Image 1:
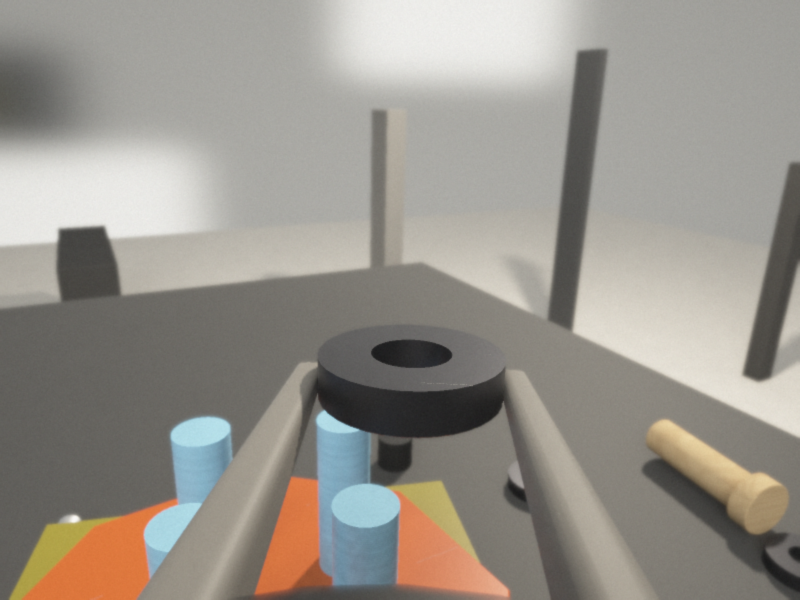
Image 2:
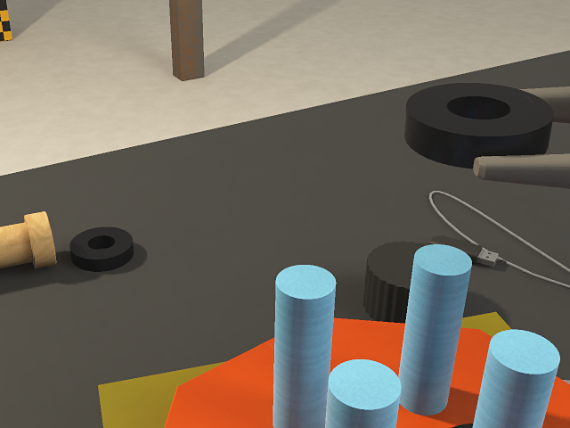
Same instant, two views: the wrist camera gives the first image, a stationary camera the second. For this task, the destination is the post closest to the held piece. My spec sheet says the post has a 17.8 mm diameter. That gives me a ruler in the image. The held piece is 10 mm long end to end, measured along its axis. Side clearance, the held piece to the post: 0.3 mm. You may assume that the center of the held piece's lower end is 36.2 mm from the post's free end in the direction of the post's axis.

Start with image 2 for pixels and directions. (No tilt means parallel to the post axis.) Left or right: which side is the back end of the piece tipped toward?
Left
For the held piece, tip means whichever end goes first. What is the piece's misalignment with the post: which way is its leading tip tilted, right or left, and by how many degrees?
Right, 3 degrees
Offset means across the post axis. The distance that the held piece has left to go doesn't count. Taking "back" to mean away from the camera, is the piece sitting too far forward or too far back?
too far back
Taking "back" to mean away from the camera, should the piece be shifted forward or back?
forward
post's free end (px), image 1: x=365, y=504
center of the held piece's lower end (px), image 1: x=410, y=394
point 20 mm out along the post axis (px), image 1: x=366, y=437
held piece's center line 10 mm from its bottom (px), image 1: x=411, y=353
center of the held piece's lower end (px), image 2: x=474, y=138
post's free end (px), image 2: x=443, y=259
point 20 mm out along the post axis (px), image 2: x=451, y=203
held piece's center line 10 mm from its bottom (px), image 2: x=478, y=107
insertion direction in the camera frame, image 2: [-0.02, 0.87, 0.49]
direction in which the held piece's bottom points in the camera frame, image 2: [0.03, 0.87, 0.50]
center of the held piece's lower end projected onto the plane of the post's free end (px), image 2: x=458, y=241
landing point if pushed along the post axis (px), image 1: x=405, y=525
